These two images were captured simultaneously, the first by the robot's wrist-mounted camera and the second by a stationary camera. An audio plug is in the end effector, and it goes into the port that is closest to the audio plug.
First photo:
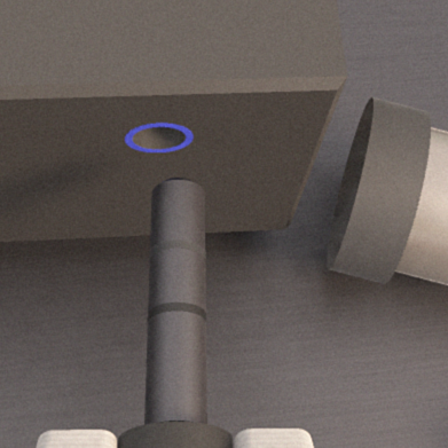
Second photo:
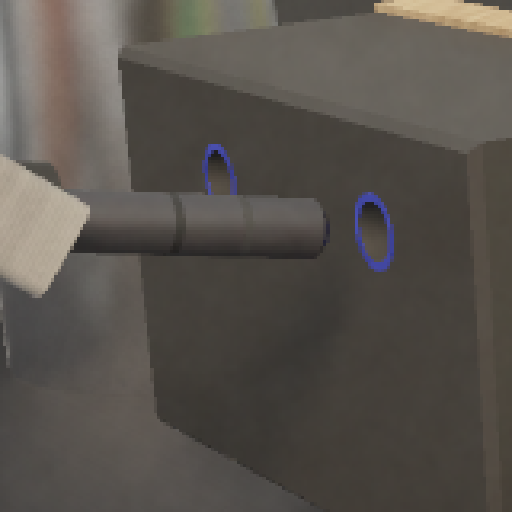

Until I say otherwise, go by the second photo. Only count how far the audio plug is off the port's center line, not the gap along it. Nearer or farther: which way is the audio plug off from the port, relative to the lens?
Nearer
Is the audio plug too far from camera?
No
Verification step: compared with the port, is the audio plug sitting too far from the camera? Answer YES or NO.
NO
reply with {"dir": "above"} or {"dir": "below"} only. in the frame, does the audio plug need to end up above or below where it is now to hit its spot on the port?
{"dir": "below"}
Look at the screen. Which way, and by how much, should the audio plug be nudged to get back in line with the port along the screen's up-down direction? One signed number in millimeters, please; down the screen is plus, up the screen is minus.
+1 mm
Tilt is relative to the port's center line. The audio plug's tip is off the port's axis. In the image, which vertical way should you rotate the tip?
Up
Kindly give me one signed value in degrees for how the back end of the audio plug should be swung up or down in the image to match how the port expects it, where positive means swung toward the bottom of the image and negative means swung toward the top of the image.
+11.1°
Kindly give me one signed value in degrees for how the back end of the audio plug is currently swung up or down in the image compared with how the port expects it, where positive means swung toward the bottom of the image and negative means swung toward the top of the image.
-11.1°
